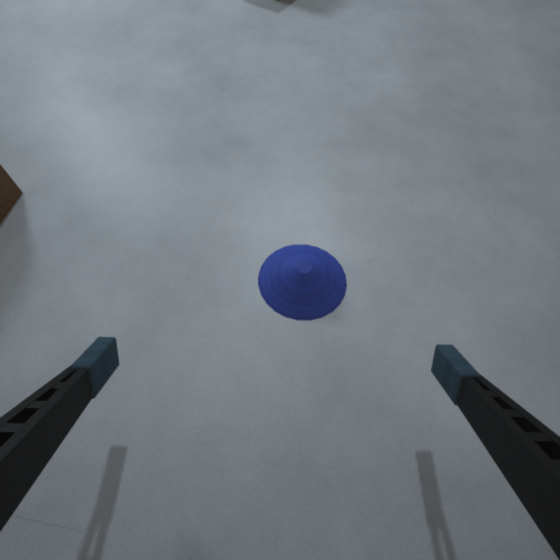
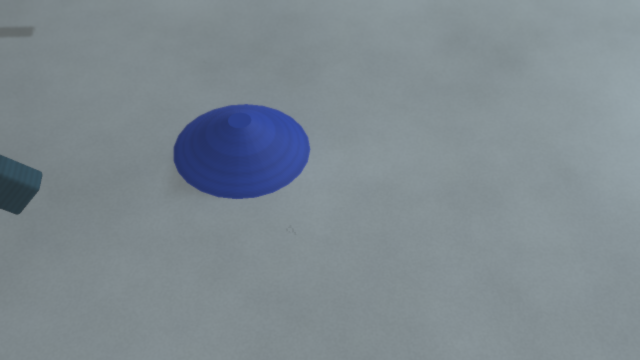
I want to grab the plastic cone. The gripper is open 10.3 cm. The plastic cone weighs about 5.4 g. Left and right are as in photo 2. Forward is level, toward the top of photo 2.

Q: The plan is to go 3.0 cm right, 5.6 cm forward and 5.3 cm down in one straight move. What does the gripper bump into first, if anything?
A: The table
